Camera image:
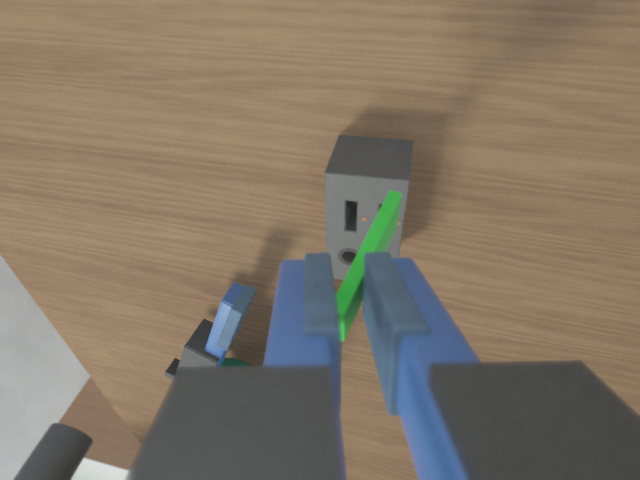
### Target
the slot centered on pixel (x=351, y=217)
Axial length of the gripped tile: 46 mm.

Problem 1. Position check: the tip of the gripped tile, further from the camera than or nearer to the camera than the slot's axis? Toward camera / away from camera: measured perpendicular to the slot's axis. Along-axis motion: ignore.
nearer
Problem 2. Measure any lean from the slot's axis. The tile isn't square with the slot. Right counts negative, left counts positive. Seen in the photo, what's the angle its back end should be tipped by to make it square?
-12°
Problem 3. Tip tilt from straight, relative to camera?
9° toward the camera.
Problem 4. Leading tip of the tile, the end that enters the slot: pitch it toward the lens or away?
Away
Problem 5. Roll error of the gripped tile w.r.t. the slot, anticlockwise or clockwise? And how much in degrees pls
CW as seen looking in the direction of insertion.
2° clockwise
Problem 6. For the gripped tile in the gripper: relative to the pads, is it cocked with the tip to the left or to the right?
right
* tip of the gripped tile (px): [393, 208]
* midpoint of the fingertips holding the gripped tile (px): [346, 285]
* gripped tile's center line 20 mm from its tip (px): [372, 253]
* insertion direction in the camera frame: [0.23, -0.64, 0.73]
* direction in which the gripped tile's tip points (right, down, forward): [0.44, -0.70, 0.57]
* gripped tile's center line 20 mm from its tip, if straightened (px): [388, 249]
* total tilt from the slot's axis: 16°
